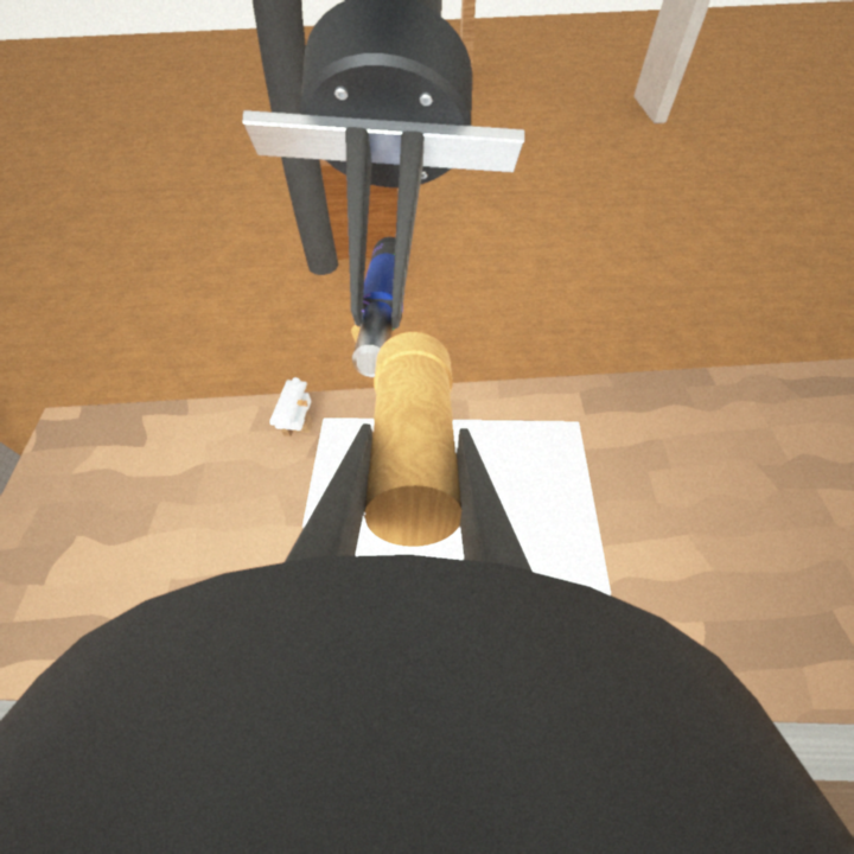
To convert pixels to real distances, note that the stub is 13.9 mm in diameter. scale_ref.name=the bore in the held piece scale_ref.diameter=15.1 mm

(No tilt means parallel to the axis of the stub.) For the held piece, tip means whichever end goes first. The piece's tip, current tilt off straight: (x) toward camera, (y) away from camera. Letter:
x
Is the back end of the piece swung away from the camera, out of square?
Yes
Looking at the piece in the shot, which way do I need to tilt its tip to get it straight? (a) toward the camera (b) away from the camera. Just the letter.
b
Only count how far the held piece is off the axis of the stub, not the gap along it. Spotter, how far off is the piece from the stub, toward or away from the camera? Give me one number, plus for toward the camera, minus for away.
+10 mm
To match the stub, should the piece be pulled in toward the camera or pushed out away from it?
Pushed out
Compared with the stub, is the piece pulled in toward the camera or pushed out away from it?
Pulled in
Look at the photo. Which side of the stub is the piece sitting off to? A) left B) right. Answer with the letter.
B
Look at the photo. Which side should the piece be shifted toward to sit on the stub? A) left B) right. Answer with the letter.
A
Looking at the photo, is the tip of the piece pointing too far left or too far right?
It's pointing too far left.
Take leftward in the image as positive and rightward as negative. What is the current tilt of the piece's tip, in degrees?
2°
